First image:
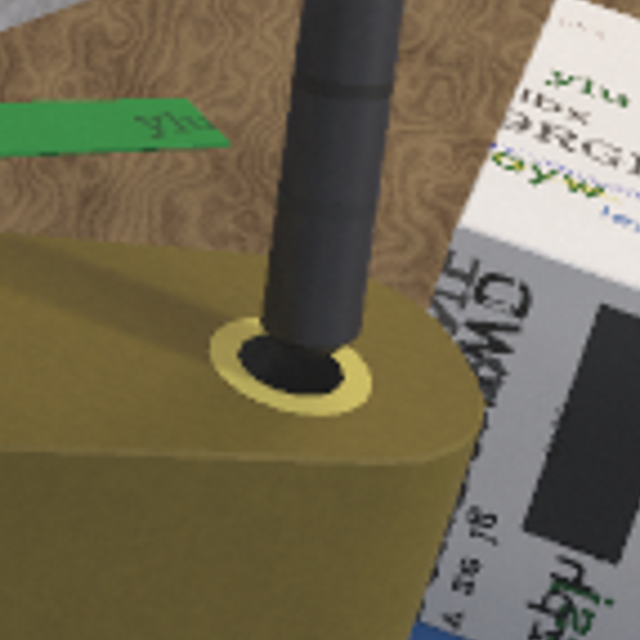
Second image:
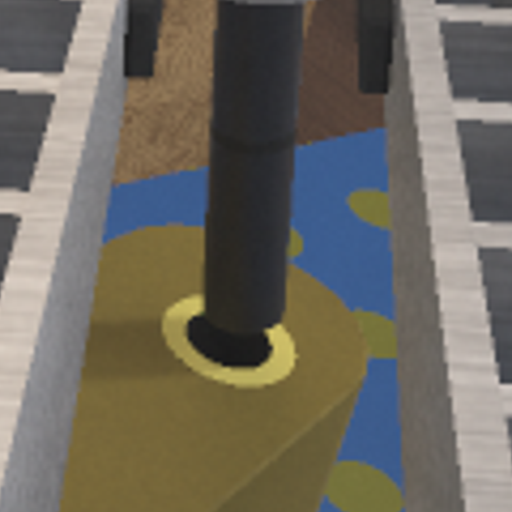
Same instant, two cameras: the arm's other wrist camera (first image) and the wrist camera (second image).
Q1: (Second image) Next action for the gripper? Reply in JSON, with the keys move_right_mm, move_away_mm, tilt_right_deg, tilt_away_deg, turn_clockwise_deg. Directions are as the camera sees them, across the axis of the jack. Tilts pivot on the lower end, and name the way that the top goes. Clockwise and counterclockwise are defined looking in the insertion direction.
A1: {"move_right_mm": -0.5, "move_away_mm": -0.3, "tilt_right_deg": 12, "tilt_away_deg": 2, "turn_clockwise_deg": 0}
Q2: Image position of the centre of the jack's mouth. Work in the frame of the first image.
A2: (290, 365)
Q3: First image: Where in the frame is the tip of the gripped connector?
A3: (308, 340)
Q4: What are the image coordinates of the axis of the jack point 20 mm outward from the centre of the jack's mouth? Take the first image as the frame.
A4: (380, 80)
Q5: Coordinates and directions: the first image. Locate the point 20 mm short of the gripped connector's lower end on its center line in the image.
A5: (349, 31)
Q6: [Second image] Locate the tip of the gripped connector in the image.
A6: (242, 318)
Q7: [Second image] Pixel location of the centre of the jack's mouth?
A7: (228, 339)
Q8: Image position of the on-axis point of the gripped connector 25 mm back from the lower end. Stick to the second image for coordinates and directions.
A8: (258, 29)
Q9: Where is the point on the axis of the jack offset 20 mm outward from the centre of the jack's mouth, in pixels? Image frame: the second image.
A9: (296, 122)
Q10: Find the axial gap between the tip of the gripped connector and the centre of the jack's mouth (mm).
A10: 2 mm
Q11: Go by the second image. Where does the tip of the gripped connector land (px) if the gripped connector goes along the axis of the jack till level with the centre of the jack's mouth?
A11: (236, 339)
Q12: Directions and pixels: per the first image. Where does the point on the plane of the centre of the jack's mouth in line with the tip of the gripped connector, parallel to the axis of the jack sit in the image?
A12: (299, 368)
